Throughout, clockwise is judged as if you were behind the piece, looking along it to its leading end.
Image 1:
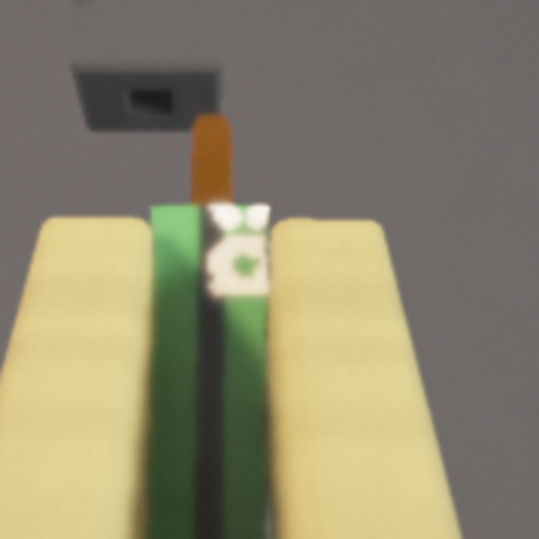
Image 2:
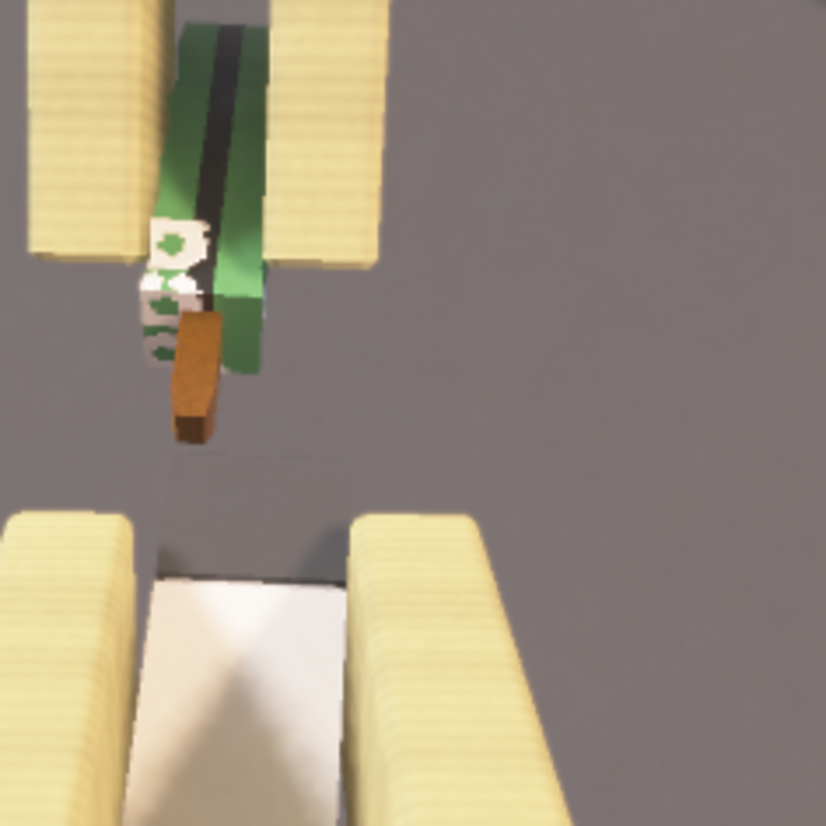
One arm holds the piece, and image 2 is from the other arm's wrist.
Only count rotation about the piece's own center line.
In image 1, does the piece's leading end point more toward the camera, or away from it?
away
